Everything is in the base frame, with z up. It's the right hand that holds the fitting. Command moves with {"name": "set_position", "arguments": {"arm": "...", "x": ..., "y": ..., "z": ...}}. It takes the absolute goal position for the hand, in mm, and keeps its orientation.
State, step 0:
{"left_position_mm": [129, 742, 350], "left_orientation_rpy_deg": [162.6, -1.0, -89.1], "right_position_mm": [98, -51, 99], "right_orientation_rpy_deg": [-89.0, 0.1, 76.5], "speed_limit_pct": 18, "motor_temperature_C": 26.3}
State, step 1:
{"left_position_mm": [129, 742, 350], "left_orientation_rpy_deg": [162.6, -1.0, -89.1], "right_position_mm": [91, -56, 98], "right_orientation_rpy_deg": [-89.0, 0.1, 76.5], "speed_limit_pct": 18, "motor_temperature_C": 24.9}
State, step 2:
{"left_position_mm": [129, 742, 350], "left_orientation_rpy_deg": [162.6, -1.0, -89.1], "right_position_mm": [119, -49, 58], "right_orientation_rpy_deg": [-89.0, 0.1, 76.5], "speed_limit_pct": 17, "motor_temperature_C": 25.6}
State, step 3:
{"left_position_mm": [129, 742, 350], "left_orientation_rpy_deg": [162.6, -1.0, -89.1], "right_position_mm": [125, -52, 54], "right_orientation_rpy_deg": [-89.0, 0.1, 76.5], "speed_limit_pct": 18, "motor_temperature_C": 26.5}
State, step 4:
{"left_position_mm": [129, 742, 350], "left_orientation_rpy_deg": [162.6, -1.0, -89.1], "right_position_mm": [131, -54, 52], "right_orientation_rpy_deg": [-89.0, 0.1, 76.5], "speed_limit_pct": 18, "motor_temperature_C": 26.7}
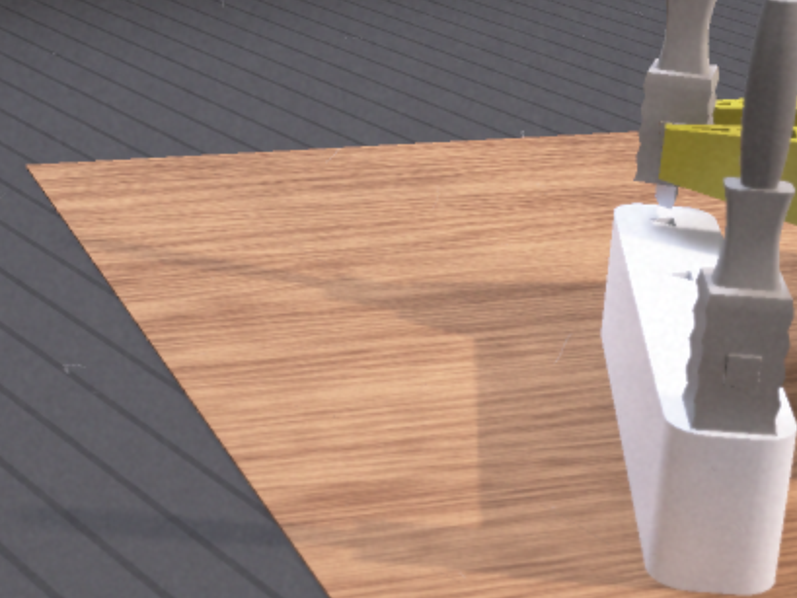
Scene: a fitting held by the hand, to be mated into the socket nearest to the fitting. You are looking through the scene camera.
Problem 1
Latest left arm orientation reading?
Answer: [162.6, -1.0, -89.1]
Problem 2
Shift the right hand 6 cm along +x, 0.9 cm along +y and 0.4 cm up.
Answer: {"name": "set_position", "arguments": {"arm": "right", "x": 191, "y": -45, "z": 56}}
